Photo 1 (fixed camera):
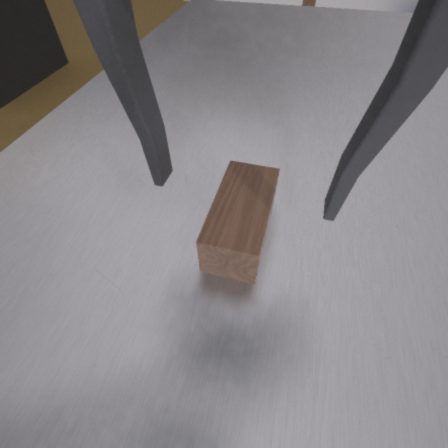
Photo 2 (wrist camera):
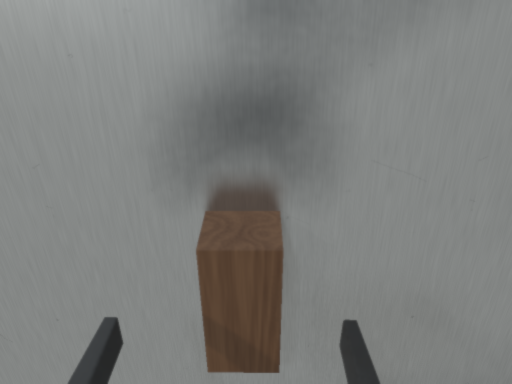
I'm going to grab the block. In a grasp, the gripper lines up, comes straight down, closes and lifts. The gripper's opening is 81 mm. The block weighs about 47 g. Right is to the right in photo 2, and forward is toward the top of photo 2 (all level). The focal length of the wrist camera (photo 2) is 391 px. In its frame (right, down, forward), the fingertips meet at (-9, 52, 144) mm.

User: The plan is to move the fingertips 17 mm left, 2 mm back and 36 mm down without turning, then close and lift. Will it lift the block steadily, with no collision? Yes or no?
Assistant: Yes
